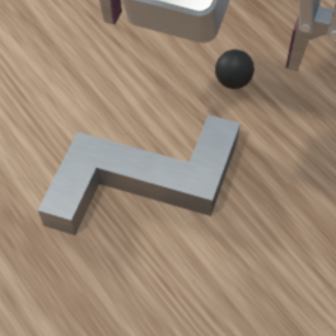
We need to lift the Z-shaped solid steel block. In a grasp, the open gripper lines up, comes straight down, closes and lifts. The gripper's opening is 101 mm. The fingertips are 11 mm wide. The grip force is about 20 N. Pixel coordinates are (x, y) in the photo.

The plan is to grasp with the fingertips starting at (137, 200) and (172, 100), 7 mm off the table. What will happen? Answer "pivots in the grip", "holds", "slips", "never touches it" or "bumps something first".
holds
